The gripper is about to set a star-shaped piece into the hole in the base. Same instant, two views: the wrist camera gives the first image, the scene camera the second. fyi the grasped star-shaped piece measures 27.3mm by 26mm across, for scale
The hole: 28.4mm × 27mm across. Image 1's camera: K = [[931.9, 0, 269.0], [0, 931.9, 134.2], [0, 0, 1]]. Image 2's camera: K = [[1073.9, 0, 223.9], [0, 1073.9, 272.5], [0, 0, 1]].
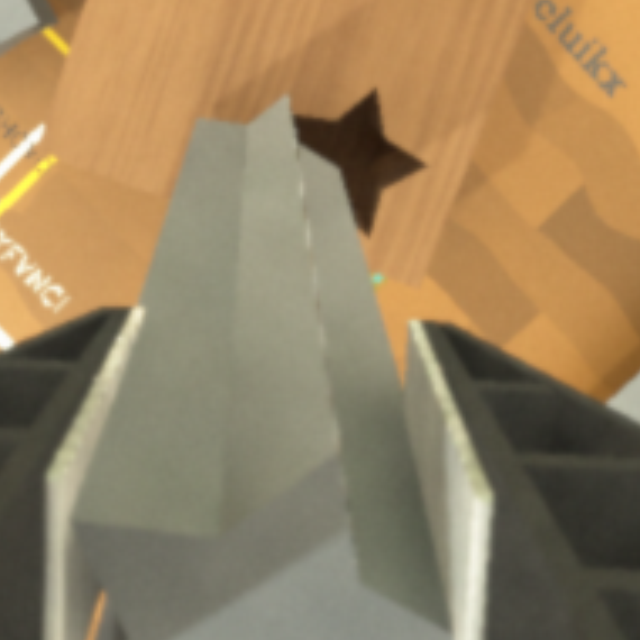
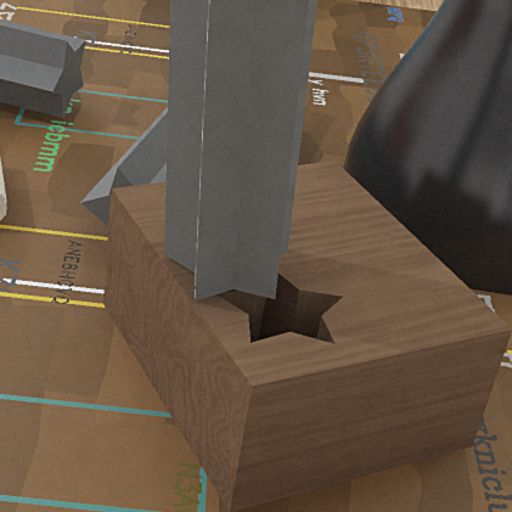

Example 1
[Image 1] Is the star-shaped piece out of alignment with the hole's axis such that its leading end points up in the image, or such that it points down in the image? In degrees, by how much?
up, 6.8°

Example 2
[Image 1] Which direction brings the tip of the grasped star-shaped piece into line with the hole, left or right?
right

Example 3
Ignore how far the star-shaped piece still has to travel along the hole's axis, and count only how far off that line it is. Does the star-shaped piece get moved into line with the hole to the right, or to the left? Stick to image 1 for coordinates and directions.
right

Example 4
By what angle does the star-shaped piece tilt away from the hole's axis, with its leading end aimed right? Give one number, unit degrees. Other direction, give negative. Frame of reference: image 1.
-1.2

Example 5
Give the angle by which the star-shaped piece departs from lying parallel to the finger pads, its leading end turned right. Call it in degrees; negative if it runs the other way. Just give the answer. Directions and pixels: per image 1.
-1.8

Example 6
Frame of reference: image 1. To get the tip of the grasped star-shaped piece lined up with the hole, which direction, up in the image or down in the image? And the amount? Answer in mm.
up, 0.3 mm
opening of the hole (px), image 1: (348, 162)
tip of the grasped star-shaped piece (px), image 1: (259, 165)
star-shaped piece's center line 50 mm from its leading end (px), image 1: (258, 267)
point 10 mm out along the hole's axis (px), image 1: (352, 171)
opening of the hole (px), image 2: (283, 307)
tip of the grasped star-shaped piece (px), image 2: (228, 265)
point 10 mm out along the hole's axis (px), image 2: (290, 268)
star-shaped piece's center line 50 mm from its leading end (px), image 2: (244, 58)
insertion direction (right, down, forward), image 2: [-0.12, 0.82, 0.56]
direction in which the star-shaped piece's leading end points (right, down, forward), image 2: [-0.06, 0.77, 0.64]
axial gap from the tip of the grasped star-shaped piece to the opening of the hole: 1.9 mm
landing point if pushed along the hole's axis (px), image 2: (227, 272)
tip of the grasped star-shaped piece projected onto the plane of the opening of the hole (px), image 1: (260, 164)

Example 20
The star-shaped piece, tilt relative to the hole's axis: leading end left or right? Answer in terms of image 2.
right

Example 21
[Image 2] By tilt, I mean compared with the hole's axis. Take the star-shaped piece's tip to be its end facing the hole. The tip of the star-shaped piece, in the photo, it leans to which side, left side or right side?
right
